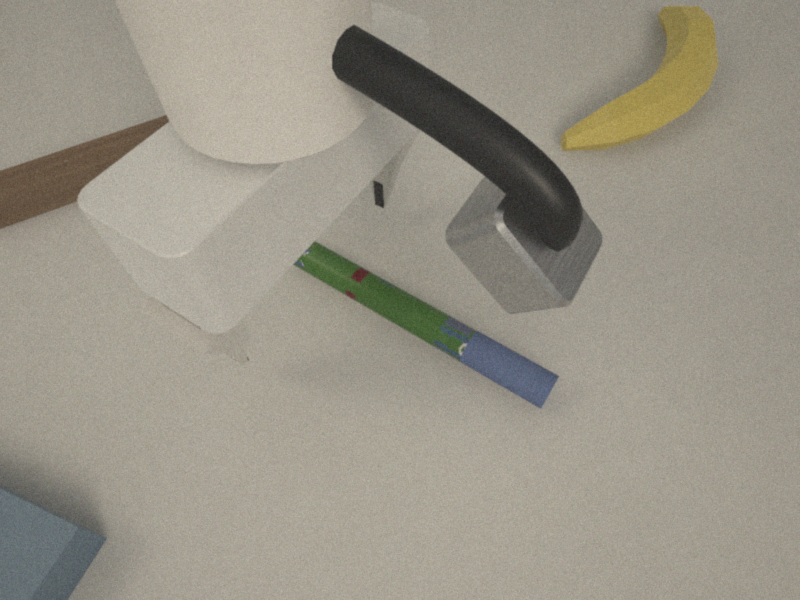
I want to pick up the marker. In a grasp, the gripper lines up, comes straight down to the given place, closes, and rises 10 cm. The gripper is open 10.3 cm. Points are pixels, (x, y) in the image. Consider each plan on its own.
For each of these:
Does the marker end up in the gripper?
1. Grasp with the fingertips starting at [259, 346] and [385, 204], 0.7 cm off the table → Yes
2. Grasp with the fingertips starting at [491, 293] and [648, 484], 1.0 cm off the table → No
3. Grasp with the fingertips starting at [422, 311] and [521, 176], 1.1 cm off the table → No
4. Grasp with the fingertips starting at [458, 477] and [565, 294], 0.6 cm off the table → Yes
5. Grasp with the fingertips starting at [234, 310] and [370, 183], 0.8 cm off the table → Yes
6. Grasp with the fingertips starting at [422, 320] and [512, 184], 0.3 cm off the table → No
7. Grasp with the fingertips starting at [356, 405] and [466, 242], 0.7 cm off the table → Yes
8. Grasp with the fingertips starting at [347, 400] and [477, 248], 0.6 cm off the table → Yes
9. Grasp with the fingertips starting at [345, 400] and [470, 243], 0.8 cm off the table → Yes
